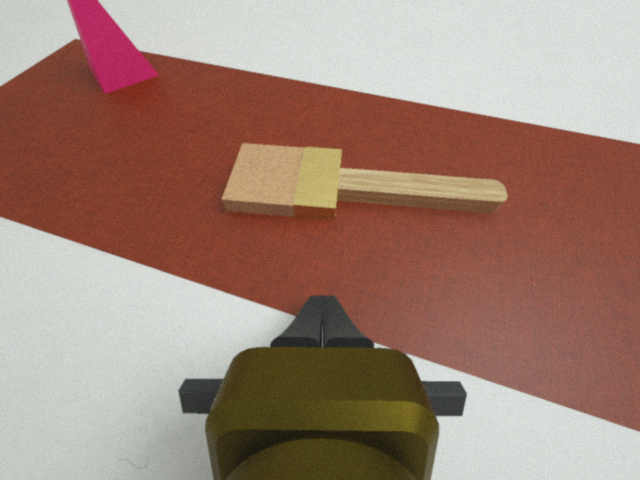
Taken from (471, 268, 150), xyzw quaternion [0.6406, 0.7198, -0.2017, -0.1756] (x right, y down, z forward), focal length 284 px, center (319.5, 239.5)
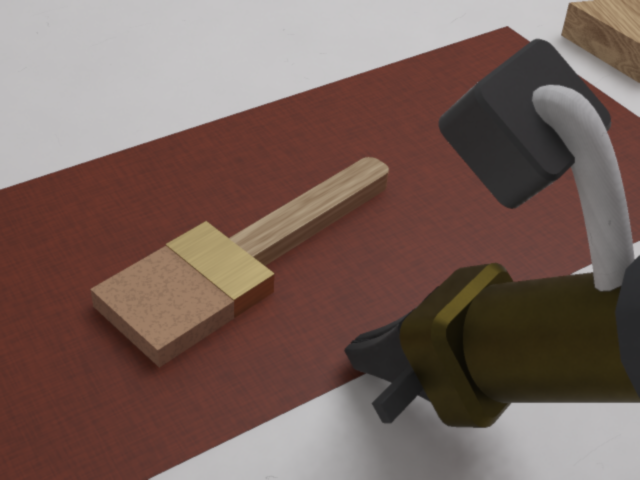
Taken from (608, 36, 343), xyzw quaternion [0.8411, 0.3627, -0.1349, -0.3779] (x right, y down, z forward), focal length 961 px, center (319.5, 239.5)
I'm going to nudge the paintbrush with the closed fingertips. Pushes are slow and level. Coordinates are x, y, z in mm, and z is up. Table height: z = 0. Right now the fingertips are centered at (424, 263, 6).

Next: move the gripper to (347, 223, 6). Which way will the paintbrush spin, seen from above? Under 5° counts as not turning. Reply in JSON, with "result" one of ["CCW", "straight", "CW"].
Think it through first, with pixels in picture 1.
The push goes from (322, 304) to (275, 185).
In picture 1, it goes mostly up.
The center of mass is at (335, 183).
The push's line passes left of the center of mass.
Pushing up, left of the center of mass, turns it clockwise.
Answer: {"result": "CW"}

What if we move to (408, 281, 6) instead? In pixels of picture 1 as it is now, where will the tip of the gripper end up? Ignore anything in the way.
(358, 279)
